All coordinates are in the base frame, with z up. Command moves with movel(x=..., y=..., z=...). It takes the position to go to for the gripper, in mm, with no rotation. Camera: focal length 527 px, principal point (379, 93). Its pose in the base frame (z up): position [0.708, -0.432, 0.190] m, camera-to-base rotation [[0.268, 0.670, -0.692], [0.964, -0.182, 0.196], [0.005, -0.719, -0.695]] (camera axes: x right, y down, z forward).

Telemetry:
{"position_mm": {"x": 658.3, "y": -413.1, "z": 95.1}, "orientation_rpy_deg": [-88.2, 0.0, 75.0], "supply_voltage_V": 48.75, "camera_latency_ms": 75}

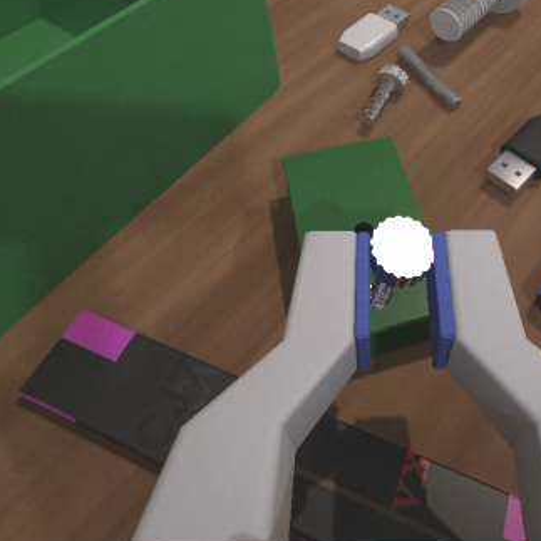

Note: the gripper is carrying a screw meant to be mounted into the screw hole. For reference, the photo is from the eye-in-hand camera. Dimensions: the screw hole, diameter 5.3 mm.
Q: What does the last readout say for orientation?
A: [-88.2, 0.0, 75.0]

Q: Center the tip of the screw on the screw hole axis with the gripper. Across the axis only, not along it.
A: movel(x=630.2, y=-409.5, z=95.1)

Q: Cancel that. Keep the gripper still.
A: movel(x=658.3, y=-413.1, z=95.1)
